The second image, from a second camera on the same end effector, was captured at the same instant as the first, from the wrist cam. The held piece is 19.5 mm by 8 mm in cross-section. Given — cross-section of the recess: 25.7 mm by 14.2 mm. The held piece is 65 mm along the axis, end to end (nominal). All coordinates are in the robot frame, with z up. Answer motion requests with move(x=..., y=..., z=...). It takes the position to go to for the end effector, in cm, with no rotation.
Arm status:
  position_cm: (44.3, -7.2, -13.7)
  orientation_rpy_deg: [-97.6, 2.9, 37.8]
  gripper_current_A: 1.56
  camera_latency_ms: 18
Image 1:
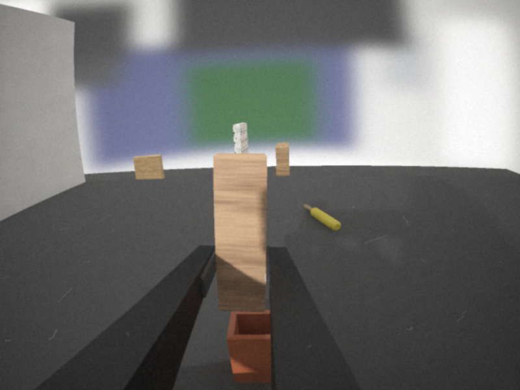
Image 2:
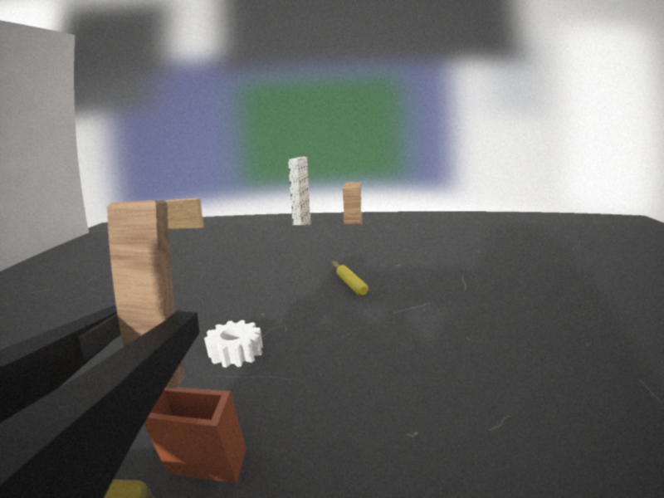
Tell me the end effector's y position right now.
-7.2
